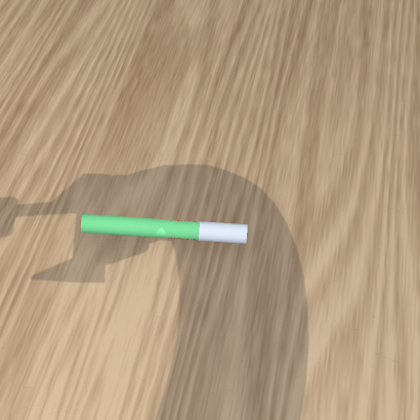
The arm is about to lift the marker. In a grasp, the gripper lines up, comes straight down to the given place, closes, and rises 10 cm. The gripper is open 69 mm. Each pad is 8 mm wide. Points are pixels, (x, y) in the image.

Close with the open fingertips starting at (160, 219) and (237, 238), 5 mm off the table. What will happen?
A finger hits the marker on the way in.
